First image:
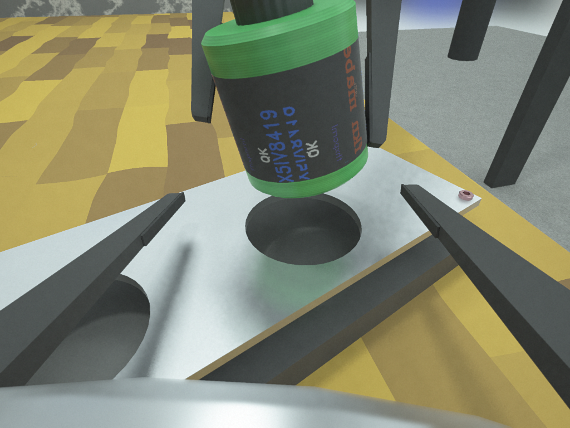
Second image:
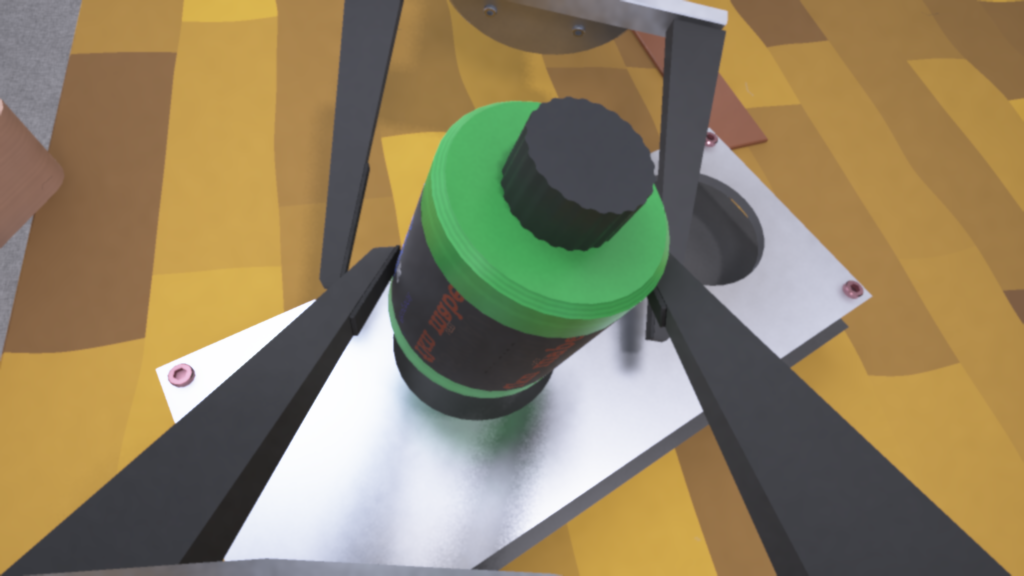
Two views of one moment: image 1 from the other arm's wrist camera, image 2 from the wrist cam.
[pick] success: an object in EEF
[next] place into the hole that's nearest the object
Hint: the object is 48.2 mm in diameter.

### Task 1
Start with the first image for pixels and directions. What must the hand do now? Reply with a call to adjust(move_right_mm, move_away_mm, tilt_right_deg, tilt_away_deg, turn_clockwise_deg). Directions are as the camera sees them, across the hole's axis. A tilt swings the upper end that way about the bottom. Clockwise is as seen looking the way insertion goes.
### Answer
adjust(-0.7, -3.7, 13, 1, 0)
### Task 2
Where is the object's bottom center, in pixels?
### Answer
[307, 165]
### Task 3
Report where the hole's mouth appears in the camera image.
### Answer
[303, 222]
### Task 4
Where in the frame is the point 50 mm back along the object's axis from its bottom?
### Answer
[277, 26]
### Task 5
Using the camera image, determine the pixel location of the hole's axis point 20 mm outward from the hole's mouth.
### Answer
[304, 184]
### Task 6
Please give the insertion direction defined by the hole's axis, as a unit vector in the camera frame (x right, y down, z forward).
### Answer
[-0.01, 0.79, 0.62]
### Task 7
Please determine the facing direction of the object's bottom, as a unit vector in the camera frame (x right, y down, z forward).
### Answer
[0.22, 0.77, 0.60]
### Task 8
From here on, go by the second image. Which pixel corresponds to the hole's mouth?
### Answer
[477, 338]
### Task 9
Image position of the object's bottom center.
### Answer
[478, 310]
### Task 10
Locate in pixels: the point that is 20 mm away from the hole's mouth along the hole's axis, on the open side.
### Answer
[481, 310]
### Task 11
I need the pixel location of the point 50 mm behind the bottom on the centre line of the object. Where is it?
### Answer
[555, 204]
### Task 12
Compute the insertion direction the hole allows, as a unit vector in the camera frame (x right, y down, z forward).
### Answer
[-0.12, 0.48, 0.87]
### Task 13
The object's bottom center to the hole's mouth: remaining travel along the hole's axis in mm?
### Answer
26.9 mm
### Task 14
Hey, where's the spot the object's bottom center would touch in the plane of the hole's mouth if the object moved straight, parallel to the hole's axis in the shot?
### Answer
[472, 349]
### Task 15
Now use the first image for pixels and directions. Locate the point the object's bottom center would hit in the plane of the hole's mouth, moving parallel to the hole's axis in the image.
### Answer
[305, 217]
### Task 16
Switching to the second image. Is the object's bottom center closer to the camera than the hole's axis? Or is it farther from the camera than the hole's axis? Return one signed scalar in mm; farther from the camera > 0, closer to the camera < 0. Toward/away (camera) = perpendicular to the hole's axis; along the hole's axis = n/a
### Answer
-3.7
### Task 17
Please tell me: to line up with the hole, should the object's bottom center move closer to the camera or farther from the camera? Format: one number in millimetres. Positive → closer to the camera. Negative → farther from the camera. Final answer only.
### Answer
-3.7
